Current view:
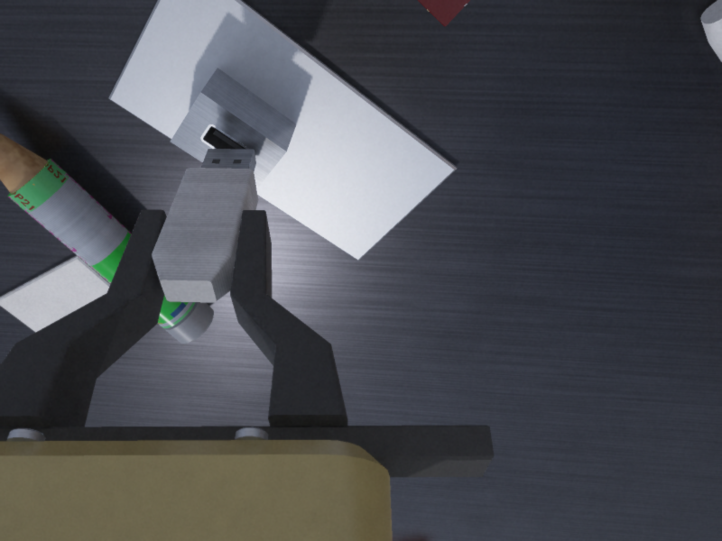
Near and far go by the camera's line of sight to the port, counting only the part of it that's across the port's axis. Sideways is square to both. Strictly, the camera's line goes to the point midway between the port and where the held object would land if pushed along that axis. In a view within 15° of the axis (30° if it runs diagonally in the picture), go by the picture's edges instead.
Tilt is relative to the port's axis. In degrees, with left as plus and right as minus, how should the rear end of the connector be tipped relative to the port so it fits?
+5°
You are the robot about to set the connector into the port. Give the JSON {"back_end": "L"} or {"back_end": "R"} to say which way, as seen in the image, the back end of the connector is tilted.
{"back_end": "R"}
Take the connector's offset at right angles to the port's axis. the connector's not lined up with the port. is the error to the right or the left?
to the right
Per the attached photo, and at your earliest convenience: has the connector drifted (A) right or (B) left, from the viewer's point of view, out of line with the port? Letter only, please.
A
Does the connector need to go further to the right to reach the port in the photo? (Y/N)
N
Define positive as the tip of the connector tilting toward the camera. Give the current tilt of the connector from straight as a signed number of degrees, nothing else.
2
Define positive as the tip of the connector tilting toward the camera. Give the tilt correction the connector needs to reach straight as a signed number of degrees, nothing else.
-2
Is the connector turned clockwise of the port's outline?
No.
